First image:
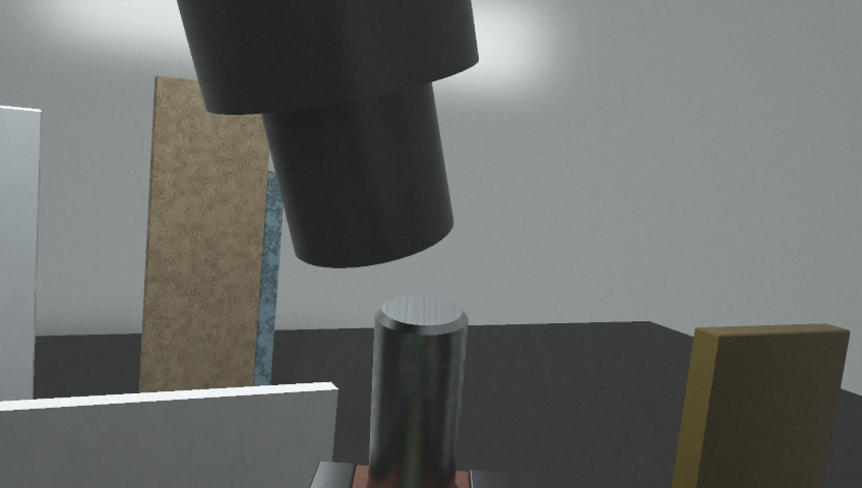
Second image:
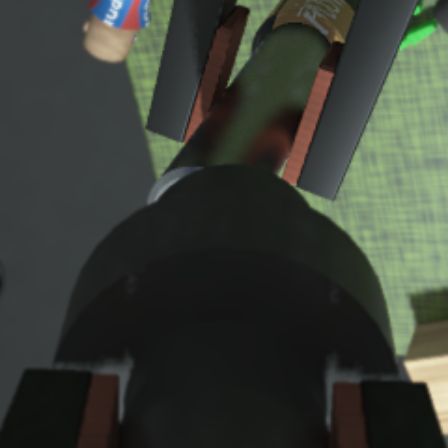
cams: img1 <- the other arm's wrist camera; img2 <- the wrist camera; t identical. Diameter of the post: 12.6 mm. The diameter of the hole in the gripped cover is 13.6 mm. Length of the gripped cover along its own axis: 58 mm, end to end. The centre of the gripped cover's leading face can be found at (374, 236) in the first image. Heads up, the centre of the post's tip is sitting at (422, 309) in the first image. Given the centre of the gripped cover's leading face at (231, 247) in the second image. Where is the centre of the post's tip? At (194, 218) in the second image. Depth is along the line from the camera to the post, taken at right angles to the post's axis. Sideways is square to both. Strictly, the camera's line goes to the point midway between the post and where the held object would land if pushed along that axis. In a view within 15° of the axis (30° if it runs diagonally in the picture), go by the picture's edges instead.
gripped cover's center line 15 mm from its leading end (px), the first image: (350, 117)
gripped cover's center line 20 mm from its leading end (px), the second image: (228, 340)
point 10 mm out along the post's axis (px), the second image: (170, 255)
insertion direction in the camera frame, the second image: [0.21, -0.27, 0.94]
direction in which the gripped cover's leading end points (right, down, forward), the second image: [-0.01, -0.27, 0.96]
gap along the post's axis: 0.0112 m
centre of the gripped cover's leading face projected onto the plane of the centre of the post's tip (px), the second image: (255, 205)
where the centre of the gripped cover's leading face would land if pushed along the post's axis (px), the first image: (371, 319)
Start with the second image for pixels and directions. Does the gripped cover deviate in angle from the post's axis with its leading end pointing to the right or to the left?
left
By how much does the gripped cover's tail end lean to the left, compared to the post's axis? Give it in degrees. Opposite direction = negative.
-11
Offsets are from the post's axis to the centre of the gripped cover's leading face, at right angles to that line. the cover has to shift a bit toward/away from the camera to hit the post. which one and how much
away, 5.7 mm
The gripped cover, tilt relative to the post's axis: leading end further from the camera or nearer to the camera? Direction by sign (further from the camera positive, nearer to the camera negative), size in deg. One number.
7
